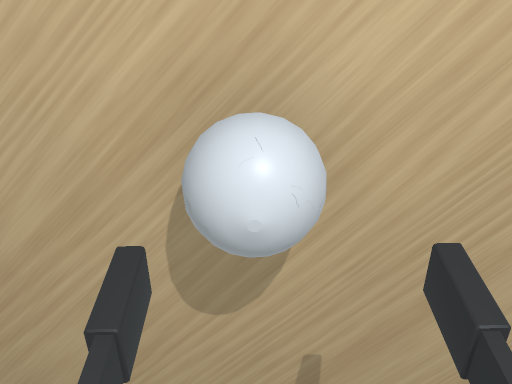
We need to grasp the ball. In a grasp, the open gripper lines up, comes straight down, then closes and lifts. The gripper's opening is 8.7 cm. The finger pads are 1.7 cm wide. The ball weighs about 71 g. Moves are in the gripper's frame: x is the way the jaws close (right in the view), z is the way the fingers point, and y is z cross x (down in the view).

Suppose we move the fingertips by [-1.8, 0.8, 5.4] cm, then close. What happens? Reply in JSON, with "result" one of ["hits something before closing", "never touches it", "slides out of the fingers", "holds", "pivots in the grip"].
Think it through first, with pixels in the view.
Open fingertips: [131, 201] and [341, 199]
Their height above the table: 3.8 cm
Way in: clear.
The fingers overlap it by 2.3 cm from their tips.
Width at the pads: 5.8 cm
Once gripped, the pads press on it about 10° from head-on.
Weight: about 71 g
Center of mass: [254, 184], 0.3 cm horizontally from the middle of where it's gripped
The pads can hold that.
Answer: {"result": "holds"}
